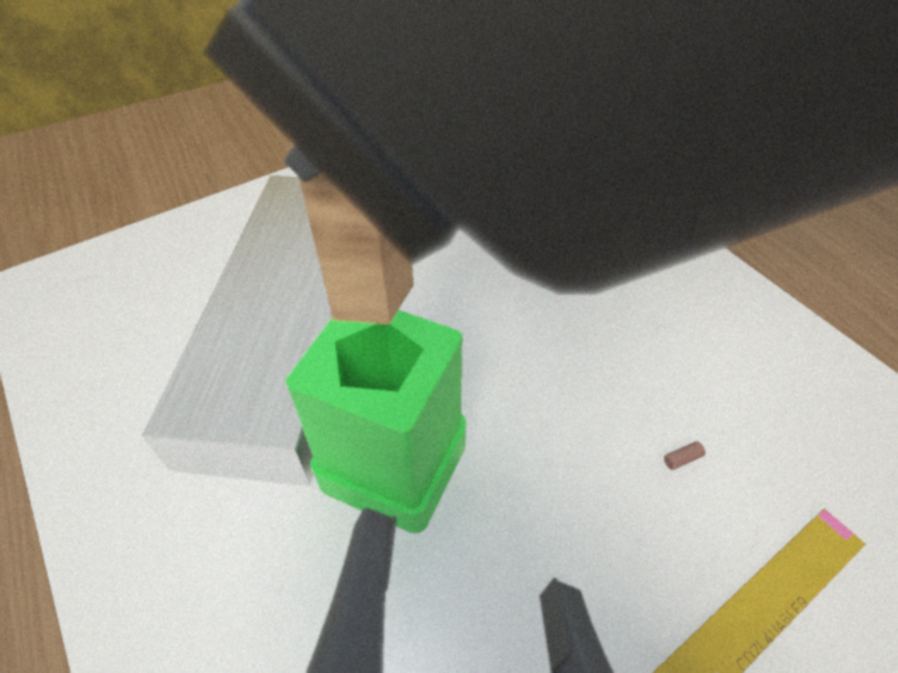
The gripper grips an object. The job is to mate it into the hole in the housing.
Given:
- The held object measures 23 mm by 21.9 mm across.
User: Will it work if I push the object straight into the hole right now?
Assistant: Yes. It's lined up and straight, so slide it straight in.
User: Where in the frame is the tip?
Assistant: [367, 293]
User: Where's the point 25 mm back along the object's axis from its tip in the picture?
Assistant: [355, 217]
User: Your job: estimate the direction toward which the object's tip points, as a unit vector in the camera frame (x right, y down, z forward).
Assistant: [0.01, 0.63, 0.78]
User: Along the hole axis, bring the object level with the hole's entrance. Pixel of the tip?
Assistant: [378, 357]
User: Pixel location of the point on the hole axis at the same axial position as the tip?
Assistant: [366, 292]
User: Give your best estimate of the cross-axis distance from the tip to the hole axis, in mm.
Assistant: 1 mm
